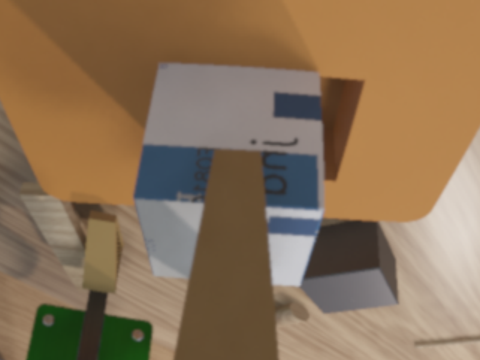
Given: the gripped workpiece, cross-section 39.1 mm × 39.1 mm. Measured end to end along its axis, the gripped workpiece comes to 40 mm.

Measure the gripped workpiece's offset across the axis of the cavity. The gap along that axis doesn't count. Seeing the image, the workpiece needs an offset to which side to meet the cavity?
The right

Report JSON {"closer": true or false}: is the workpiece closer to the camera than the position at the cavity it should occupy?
{"closer": true}
